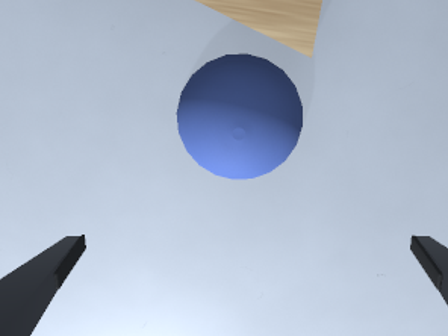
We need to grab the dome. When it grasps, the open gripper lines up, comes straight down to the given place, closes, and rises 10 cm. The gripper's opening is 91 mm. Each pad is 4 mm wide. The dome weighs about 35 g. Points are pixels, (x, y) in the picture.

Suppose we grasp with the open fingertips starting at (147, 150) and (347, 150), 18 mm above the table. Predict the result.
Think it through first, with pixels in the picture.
Way in: clear.
The fingers overlap it by 11 mm from their tips.
They meet a corner or a slope.
That's too steep for friction to hold.
Answer: It slips out of the fingers as they lift.
